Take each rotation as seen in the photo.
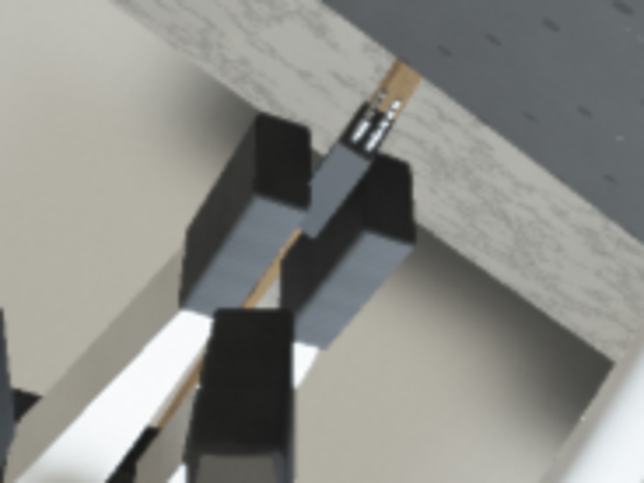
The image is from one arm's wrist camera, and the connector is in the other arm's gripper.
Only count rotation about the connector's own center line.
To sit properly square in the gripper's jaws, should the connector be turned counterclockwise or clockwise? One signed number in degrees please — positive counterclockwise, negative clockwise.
21.9
